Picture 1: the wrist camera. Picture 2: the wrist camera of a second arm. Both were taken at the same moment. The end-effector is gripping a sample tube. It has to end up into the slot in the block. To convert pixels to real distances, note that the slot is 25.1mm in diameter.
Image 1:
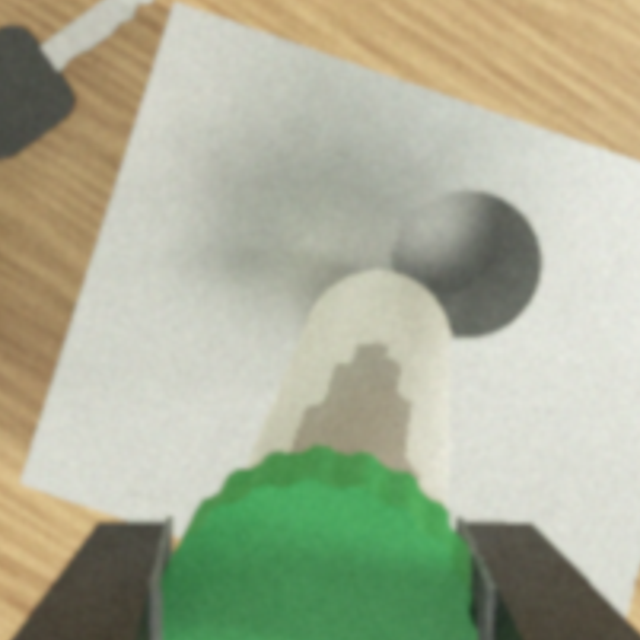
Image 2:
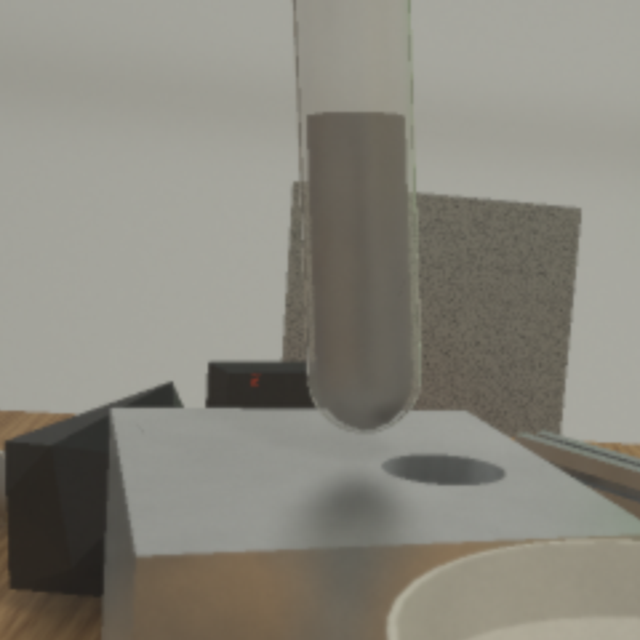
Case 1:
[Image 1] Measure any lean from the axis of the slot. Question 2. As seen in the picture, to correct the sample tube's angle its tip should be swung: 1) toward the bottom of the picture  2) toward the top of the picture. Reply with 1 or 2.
1
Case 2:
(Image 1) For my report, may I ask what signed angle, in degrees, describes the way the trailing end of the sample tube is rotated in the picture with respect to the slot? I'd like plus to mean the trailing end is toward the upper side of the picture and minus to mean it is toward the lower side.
-3°
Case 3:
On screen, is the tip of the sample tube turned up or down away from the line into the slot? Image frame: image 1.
up
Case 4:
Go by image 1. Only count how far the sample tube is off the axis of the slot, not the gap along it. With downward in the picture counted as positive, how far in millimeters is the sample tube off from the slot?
+10 mm
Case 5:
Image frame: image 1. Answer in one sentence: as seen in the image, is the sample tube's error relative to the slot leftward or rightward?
Its error is leftward.
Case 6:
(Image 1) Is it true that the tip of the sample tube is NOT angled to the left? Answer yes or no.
yes
